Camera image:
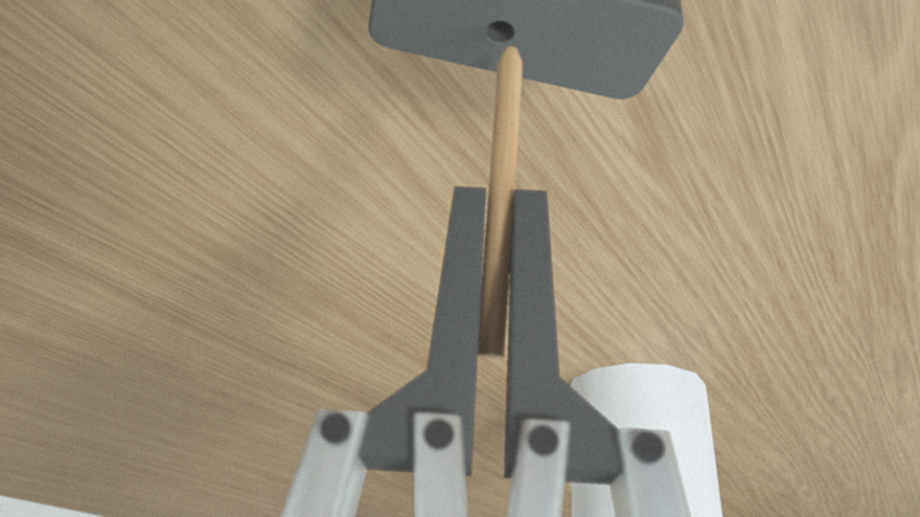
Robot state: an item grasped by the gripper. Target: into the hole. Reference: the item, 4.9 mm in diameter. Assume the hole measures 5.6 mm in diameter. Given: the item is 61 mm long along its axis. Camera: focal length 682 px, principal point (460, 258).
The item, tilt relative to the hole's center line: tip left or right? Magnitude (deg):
right, 1 deg
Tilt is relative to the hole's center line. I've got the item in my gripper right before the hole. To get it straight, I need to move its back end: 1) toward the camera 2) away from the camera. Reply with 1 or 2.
1
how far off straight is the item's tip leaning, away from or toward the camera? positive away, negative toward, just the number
-15°
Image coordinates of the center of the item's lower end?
(510, 50)
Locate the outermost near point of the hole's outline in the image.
(500, 21)
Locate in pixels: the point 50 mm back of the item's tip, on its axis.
(494, 297)
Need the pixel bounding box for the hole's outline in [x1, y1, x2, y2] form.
[486, 21, 513, 43]
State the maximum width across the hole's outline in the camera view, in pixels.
28 px
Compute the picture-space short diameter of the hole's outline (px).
22 px
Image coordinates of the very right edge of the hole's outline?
(514, 32)
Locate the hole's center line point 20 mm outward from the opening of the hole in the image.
(496, 106)
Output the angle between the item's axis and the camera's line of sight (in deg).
58 deg
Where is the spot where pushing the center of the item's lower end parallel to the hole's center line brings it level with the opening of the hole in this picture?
(511, 31)
